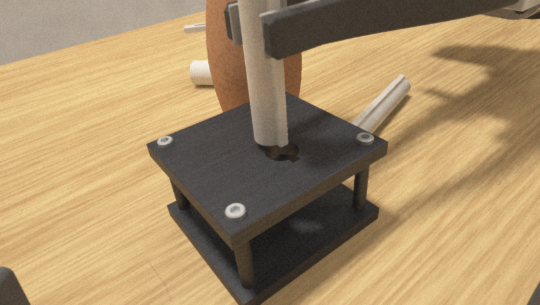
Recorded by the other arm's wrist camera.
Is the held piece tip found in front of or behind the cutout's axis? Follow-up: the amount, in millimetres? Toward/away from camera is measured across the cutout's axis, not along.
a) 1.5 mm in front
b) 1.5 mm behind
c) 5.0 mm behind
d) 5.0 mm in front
c

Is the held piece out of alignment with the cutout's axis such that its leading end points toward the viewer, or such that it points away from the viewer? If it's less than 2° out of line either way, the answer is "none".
none

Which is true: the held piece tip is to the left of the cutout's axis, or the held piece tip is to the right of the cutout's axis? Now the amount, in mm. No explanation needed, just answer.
Left, 3.2 mm

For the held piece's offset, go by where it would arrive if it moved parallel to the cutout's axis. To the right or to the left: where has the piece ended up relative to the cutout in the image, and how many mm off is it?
To the left, 3.2 mm

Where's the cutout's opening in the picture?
x=281, y=150

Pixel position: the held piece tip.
x=271, y=136

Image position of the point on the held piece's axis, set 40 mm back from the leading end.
x=260, y=16

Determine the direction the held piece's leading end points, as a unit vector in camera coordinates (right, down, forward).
[0.08, 0.81, 0.58]

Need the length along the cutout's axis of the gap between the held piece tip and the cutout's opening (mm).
2.8 mm

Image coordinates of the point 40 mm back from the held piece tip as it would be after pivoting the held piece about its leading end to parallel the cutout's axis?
x=260, y=16

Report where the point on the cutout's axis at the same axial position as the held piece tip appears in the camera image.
x=281, y=143

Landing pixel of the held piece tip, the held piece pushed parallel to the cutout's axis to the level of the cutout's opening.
x=271, y=143
